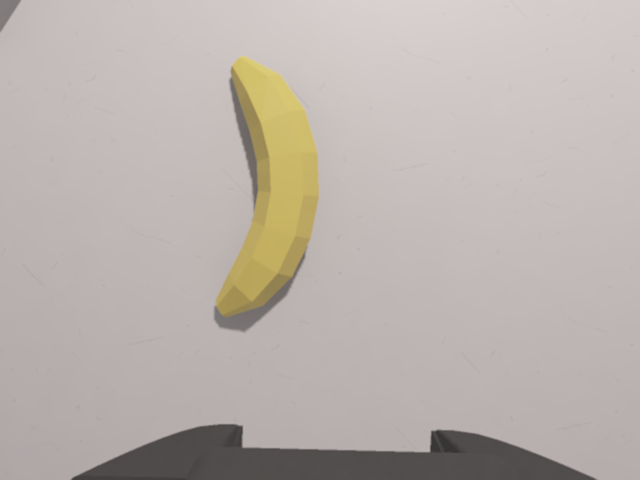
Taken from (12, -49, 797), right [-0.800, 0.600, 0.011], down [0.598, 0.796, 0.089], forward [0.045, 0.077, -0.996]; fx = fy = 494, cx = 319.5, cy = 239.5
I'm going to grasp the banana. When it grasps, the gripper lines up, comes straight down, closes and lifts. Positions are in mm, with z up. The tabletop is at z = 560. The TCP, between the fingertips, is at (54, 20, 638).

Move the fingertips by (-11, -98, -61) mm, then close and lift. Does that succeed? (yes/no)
no
